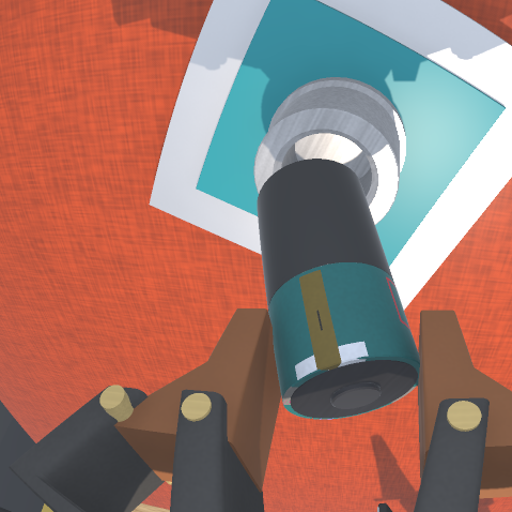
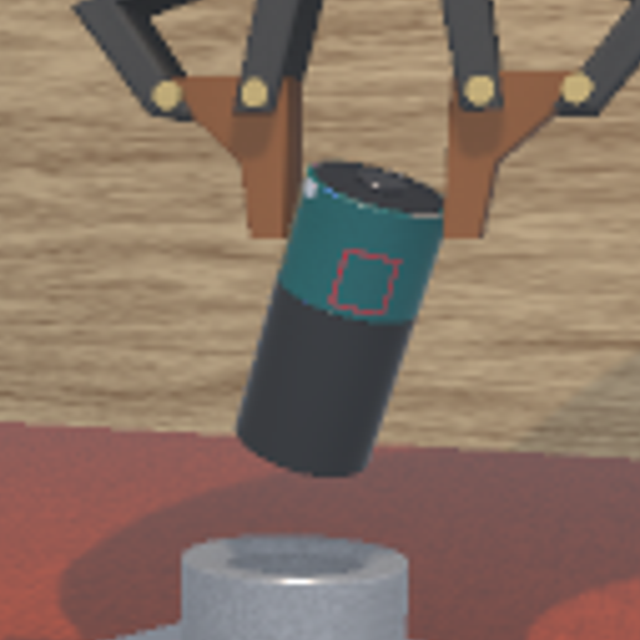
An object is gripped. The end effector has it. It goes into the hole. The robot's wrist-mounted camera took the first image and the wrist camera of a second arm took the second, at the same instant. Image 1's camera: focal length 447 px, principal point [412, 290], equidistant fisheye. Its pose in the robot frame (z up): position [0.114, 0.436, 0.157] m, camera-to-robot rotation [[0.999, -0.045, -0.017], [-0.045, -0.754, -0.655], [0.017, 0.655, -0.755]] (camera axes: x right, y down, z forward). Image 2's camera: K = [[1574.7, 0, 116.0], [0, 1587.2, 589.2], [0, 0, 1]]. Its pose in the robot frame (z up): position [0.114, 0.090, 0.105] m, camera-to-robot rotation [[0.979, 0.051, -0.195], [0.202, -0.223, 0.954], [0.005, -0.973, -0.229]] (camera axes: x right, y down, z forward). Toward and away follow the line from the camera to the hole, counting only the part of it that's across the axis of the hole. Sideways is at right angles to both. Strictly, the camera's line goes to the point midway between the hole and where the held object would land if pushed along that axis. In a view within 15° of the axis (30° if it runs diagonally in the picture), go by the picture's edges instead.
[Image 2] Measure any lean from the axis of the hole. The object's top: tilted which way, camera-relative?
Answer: Toward the camera.

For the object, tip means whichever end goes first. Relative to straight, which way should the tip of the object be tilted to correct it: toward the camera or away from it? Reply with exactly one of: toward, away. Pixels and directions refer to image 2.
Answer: toward

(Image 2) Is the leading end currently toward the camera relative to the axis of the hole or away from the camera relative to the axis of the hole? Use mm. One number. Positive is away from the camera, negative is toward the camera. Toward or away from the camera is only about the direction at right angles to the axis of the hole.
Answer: 4.6

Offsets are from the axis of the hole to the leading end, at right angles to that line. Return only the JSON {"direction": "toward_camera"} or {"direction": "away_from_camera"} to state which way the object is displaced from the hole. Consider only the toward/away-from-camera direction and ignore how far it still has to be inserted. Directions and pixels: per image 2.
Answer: {"direction": "away_from_camera"}

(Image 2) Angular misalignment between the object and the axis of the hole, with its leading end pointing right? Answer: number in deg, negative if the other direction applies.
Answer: -14

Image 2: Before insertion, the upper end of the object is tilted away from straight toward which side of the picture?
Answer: Right
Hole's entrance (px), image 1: [324, 179]
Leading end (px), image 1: [310, 200]
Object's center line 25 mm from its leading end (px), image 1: [327, 282]
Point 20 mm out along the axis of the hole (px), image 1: [313, 215]
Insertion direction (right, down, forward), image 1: [-0.02, -0.66, 0.76]
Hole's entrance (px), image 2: [294, 557]
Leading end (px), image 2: [301, 444]
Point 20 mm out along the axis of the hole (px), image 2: [298, 450]
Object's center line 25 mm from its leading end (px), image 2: [338, 321]
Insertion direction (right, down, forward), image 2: [-0.01, 0.97, 0.23]
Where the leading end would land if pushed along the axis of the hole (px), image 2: [298, 552]
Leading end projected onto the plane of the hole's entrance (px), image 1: [323, 164]

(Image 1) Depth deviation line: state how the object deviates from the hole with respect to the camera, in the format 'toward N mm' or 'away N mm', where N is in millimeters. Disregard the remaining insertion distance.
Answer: toward 4.2 mm

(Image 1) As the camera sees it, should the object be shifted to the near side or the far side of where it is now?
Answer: the far side
